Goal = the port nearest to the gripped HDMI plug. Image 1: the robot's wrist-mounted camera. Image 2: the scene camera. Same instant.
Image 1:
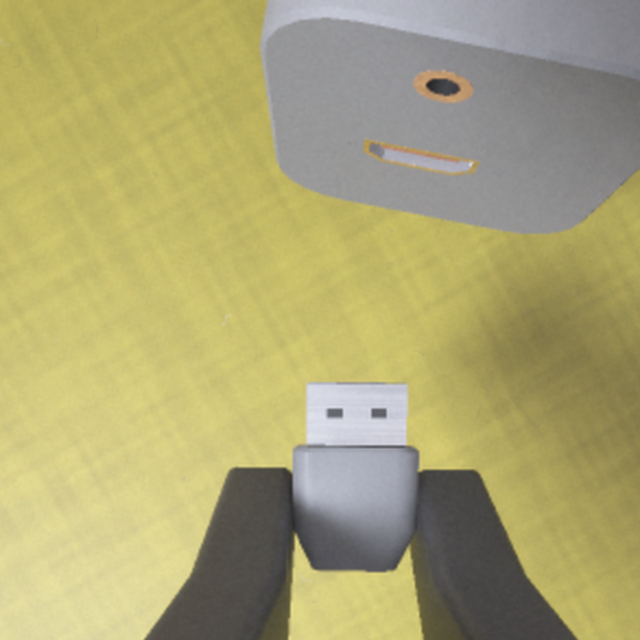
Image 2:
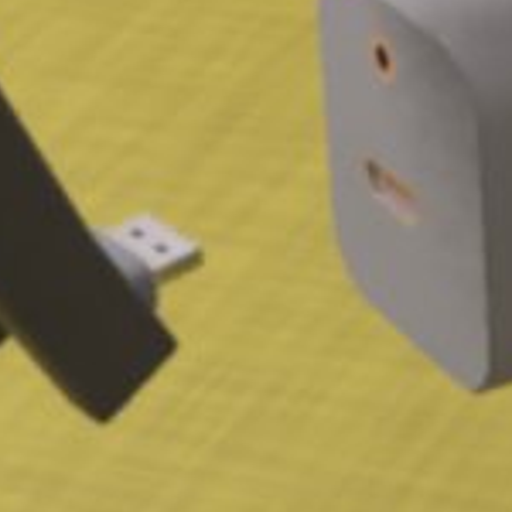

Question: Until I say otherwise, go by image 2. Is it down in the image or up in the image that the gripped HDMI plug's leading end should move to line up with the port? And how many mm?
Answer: Down, 1.9 mm
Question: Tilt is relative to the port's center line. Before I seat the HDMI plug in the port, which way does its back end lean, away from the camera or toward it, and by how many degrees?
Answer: Toward the camera, by 6 degrees.
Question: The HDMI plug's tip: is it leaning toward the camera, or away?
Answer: away
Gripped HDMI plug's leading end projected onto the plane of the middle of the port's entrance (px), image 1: [398, 154]
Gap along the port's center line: 32.0 mm
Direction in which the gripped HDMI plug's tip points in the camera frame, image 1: [0.01, -0.99, -0.16]
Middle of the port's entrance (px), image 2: [391, 193]
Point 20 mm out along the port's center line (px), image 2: [264, 230]
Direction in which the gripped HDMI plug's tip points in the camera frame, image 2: [0.83, -0.41, 0.39]
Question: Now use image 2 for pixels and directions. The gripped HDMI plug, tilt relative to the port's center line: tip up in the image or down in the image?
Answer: Up
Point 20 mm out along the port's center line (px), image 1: [393, 302]
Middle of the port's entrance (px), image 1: [419, 159]
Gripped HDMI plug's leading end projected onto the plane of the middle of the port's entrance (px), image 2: [381, 182]
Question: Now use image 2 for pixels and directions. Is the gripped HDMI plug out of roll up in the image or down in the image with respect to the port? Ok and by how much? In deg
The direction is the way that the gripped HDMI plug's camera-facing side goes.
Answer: 0 degrees
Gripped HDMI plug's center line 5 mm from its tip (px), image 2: [147, 257]
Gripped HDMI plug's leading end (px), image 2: [176, 242]
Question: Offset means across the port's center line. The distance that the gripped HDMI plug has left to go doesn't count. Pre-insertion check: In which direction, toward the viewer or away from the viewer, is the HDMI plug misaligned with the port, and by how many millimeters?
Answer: Away from the viewer, 2.5 mm
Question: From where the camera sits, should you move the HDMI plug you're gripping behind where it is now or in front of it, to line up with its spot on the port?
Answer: In front
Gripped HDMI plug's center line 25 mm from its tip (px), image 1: [354, 555]
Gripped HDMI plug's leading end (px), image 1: [356, 382]
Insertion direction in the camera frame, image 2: [0.92, -0.27, 0.29]
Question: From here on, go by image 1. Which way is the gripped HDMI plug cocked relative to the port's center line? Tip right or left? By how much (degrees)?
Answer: Left, 9 degrees
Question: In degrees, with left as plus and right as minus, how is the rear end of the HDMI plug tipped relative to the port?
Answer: -9°
